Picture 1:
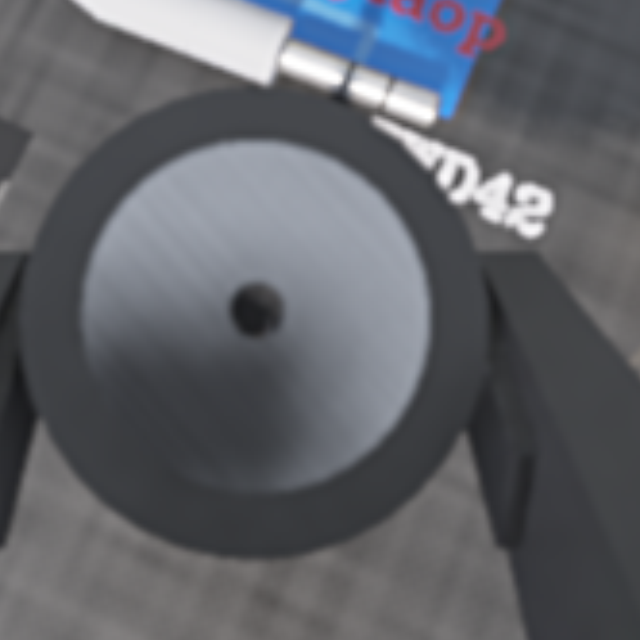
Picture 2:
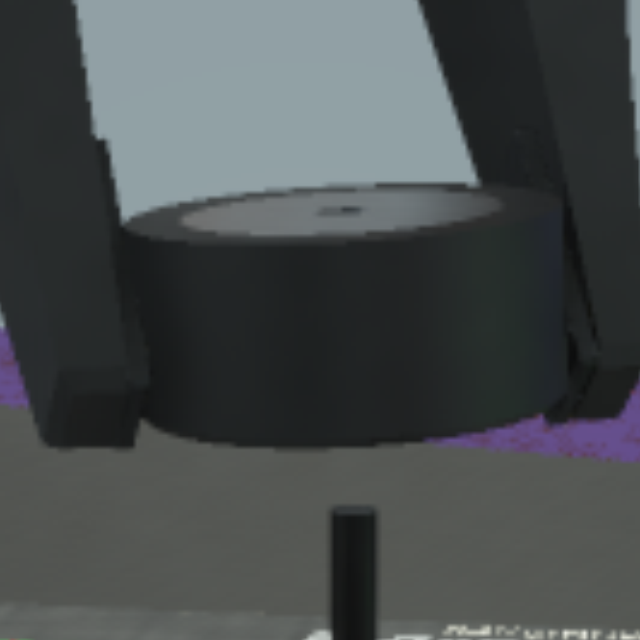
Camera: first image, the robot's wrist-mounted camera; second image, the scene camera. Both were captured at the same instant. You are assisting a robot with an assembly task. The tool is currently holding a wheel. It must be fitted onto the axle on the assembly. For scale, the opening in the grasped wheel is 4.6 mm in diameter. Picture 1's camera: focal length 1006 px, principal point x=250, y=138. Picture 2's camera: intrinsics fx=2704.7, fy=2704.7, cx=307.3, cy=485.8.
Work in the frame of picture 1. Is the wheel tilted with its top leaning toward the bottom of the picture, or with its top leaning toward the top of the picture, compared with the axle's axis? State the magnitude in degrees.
Down, 0.1°

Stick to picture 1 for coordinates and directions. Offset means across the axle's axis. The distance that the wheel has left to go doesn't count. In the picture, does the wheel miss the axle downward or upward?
It misses downward in the picture.

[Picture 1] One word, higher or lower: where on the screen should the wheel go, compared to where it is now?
higher

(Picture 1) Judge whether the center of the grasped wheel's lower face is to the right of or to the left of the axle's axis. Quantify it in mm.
Left, 0.2 mm

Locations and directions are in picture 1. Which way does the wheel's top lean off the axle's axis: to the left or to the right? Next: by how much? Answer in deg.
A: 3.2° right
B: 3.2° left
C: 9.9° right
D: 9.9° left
A

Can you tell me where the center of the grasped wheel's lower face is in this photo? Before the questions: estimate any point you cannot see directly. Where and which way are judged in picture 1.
x=246, y=324

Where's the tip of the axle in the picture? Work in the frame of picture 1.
x=248, y=317

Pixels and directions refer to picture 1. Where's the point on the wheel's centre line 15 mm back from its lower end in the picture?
x=256, y=311

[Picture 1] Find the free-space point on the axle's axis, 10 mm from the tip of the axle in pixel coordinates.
x=248, y=308

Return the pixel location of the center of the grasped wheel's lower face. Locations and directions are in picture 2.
x=351, y=403

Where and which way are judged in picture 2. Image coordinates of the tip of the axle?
x=354, y=509

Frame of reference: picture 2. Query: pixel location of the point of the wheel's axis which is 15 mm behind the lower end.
x=343, y=229

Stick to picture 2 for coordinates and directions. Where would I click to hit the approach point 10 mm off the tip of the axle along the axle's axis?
x=354, y=395

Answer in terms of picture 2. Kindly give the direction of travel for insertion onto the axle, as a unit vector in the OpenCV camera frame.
[0.00, 0.98, 0.21]

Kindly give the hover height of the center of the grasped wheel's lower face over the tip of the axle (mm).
9.0 mm

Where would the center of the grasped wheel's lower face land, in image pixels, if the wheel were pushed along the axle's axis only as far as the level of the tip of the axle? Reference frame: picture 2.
x=351, y=506

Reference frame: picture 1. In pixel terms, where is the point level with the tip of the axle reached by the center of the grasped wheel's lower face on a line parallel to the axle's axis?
x=246, y=330

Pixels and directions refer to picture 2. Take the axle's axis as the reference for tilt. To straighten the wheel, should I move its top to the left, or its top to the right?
Top to the right

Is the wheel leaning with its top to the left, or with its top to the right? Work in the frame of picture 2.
Top to the left

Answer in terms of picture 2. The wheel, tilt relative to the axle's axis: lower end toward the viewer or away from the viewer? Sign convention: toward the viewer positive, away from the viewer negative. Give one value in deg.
-0.8
